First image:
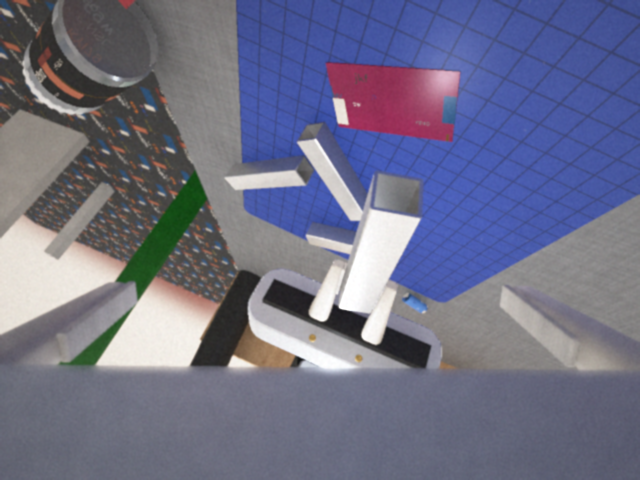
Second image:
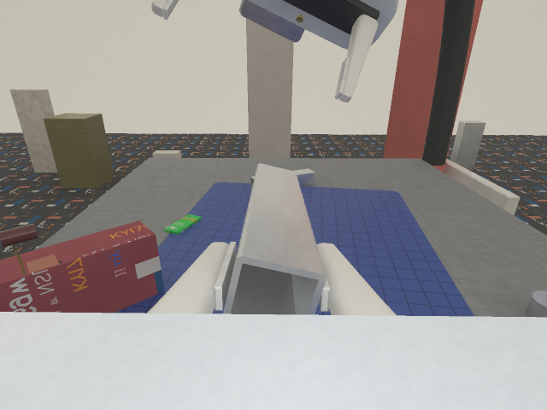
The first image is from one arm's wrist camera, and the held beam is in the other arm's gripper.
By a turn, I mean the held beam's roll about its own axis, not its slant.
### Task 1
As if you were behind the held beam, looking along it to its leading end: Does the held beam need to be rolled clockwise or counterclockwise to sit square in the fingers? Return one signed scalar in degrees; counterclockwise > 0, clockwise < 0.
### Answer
+13.2
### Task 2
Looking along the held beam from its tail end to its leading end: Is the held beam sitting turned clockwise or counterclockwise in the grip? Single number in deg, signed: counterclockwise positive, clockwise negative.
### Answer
-13.2
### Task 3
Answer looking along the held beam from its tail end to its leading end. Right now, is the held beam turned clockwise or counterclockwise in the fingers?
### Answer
Clockwise
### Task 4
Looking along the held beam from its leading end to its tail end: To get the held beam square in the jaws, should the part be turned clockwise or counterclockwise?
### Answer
Clockwise
